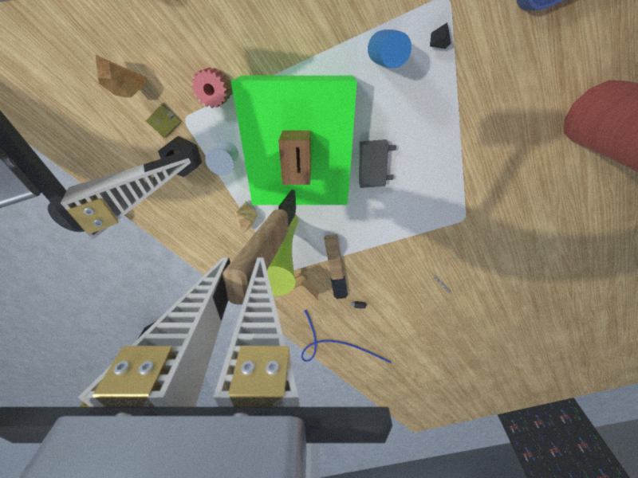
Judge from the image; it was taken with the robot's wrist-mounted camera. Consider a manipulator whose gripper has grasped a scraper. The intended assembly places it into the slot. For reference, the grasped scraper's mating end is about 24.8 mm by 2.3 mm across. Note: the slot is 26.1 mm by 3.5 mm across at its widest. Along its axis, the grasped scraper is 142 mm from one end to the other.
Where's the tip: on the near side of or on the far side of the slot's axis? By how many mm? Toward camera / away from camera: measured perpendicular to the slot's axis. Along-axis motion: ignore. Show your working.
Tip at (295, 199), slot at (298, 160)
Gap along the axis ≈ 27.4 mm
Pushed straight in, it lands at (297, 187)
Its miss has a component of 26.3 px to the far side
Scale that way ≈ 0.93 px/mm
Offset = 26.3 / 0.93 = 28.3 mm
=> far side, 28.3 mm
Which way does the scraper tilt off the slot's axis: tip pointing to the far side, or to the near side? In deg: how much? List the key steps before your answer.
Tip at (295, 199)
50 mm back along its center line: (282, 219)
If it were straight, that would be at (290, 230)
The difference has a component of 8.3 px to the near side
At about 1.03 px/mm, that's 8.3 / 1.03 = 8.1 mm
Its back end leans asin(8.1 / 50) = 9° that way, so its tip points to the far side
=> far side, 9°
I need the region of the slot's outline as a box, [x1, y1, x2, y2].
[295, 147, 300, 173]
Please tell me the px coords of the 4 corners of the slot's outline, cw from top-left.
(295, 147), (299, 147), (300, 173), (297, 173)
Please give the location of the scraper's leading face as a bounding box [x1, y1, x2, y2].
[294, 191, 296, 208]
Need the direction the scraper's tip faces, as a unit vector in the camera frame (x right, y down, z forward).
[0.13, -0.44, 0.89]
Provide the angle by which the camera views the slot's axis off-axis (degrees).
21°
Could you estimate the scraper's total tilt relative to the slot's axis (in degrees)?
13°
